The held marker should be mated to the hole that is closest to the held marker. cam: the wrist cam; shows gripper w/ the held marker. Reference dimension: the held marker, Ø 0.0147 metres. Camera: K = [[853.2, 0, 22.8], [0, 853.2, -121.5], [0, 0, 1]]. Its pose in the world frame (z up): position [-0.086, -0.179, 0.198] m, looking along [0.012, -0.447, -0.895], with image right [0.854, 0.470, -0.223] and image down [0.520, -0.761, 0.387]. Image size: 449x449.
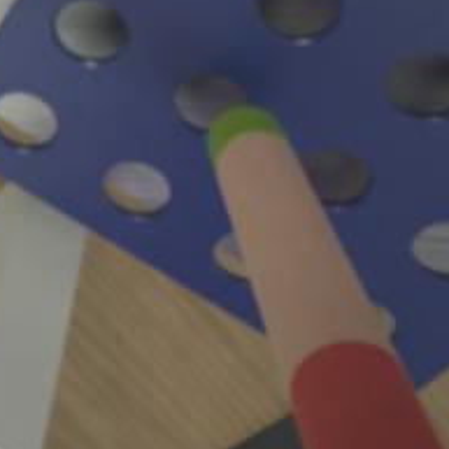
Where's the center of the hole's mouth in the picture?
x=210, y=106

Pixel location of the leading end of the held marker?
x=244, y=138

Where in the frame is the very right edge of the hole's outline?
x=248, y=109

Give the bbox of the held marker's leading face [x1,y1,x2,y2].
[212, 109, 276, 167]

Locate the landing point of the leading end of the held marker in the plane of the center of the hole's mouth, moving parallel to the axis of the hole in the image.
x=243, y=107

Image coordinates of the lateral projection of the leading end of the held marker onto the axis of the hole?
x=209, y=137

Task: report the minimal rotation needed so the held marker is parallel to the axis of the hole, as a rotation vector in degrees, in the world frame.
[15, -3, 0]

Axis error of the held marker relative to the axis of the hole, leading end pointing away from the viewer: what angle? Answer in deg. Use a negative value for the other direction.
11

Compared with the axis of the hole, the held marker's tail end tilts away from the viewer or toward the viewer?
toward

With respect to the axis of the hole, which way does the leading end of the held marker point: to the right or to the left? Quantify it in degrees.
11° left

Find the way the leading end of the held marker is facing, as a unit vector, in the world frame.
[-0.05, -0.26, -0.96]

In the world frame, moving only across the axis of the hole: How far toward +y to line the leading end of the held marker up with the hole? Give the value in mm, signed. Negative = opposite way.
-4.1
